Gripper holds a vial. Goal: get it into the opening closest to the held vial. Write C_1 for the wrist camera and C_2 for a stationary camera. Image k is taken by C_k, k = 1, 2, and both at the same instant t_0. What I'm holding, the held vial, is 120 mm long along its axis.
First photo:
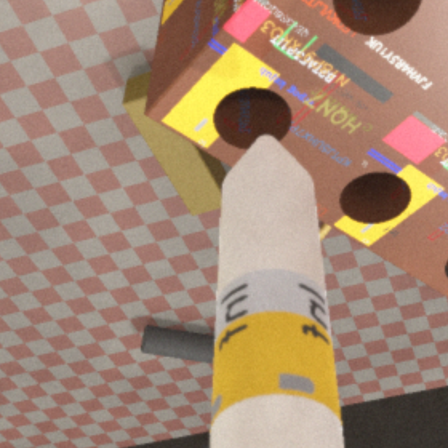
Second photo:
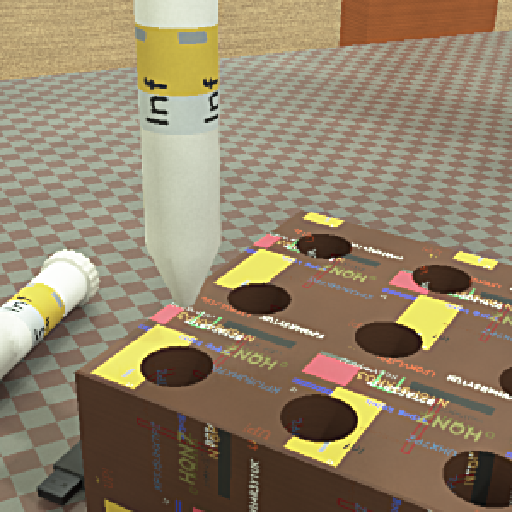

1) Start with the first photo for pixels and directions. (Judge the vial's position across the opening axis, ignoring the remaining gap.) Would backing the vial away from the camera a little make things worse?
No
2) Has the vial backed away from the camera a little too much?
No
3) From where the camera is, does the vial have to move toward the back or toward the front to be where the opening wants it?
back
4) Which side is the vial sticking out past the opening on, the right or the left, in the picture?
right
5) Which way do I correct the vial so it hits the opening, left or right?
left
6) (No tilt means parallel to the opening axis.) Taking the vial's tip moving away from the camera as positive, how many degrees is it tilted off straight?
4°
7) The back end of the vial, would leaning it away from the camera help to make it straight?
Yes
